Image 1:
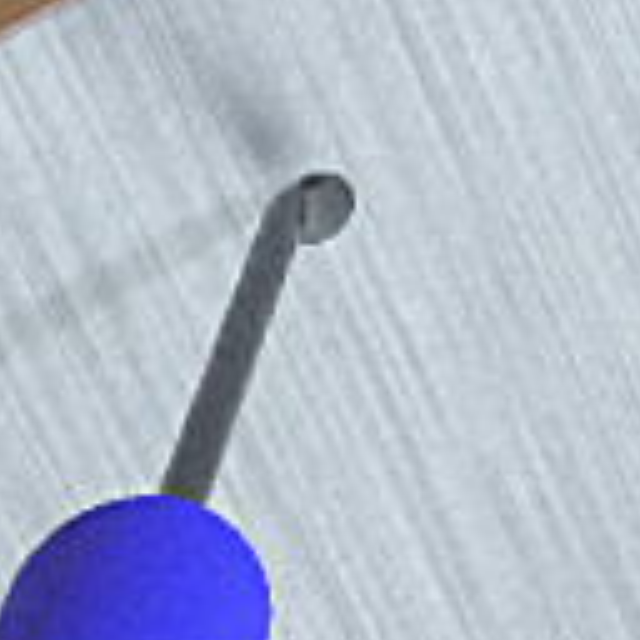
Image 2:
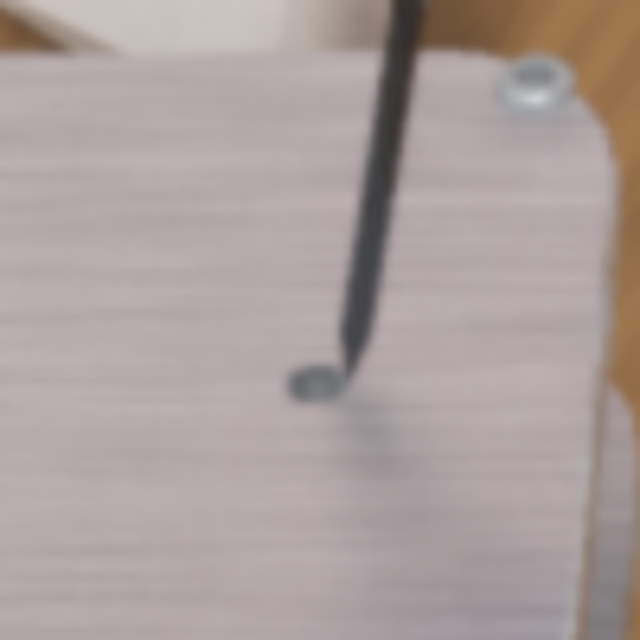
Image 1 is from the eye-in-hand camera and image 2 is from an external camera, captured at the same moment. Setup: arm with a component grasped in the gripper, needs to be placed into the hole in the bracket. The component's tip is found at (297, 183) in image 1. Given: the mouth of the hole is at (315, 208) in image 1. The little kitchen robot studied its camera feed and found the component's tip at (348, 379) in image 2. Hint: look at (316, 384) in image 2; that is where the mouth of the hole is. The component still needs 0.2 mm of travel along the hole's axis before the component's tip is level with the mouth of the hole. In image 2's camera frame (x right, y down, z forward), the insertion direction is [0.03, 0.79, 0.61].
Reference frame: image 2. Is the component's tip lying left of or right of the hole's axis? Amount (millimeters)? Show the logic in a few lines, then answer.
Tip at (348, 379), hole at (316, 384)
Gap along the axis ≈ 0.2 mm
Pushed straight in, it lands at (348, 381)
Its miss has a component of 32.4 px right
Scale that way ≈ 16.77 px/mm
Offset = 32.4 / 16.77 = 1.9 mm
Answer: Right, 1.9 mm
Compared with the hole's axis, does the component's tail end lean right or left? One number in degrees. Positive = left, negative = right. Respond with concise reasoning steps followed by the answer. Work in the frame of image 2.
Tip at (348, 379)
20 mm back along its center line: (397, 74)
If it were straight, that would be at (322, 106)
The difference has a component of 78.4 px right
At about 17.1 px/mm, that's 78.4 / 17.1 = 4.6 mm
Its tail end leans asin(4.6 / 20) = 13° that way, so its tip points left
Answer: -13
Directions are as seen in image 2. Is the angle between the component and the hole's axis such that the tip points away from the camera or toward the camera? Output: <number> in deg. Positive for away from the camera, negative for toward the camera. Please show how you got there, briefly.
If it were straight, the component would be seen about 53° from end-on
It's seen about 65° from end-on
Its tail end leans 65 - 53 = 12° away from the camera, so its tip points toward the camera
Answer: -12
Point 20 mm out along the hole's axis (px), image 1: (370, 468)
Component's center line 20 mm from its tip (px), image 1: (212, 415)
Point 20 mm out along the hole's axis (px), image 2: (289, 111)
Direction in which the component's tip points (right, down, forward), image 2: [-0.18, 0.89, 0.41]
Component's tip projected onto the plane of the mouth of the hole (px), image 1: (296, 181)
